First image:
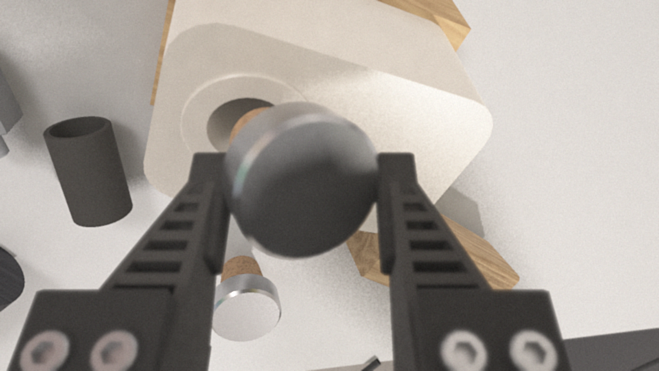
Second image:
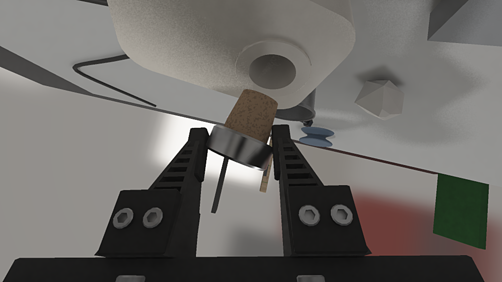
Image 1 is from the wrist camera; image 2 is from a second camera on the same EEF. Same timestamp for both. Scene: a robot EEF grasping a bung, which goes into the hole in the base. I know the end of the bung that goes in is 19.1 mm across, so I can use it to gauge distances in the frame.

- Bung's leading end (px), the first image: (265, 142)
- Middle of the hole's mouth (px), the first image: (249, 131)
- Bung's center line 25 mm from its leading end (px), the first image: (307, 187)
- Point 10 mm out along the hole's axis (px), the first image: (249, 161)
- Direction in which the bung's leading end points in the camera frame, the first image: [-0.41, -0.38, 0.83]
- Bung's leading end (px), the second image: (260, 98)
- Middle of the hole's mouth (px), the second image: (271, 73)
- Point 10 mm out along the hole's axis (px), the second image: (270, 92)
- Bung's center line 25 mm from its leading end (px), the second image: (237, 153)
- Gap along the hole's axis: 9.4 mm
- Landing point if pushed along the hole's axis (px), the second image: (262, 80)
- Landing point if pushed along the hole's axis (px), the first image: (264, 115)

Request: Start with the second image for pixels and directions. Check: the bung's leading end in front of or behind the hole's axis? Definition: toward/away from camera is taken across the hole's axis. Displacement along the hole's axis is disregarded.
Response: Behind

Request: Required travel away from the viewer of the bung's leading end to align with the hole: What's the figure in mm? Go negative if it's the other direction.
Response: -4.7

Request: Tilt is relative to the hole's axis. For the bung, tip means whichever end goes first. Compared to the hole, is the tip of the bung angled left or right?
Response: Right.

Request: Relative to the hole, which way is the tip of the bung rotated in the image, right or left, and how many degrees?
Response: Right, 16 degrees

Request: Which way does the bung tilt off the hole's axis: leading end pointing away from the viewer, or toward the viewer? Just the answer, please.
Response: Toward
